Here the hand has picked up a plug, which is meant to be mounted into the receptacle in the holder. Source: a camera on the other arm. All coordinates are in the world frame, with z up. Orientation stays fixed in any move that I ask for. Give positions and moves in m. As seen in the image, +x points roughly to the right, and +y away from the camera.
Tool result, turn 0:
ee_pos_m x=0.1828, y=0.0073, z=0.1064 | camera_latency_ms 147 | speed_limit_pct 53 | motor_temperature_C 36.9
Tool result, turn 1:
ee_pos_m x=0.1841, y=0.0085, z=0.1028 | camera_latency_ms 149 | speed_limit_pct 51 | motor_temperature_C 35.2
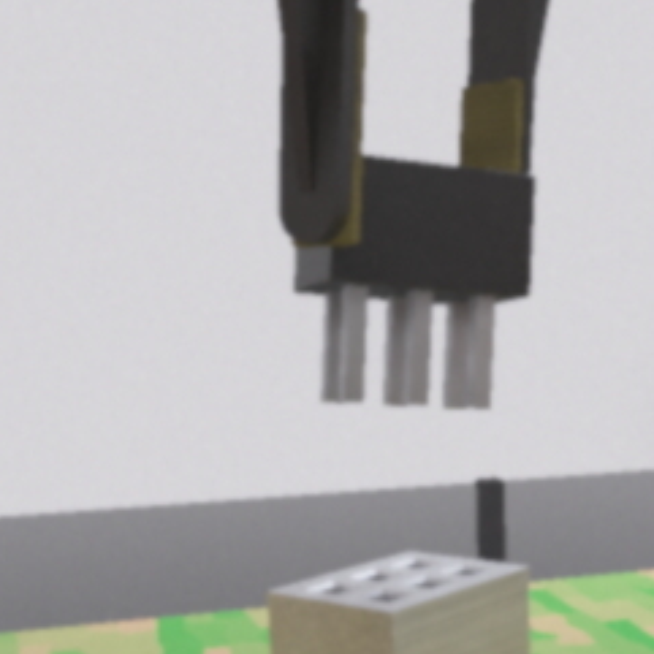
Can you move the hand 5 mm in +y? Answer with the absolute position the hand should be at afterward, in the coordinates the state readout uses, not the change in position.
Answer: x=0.1841, y=0.0135, z=0.1028
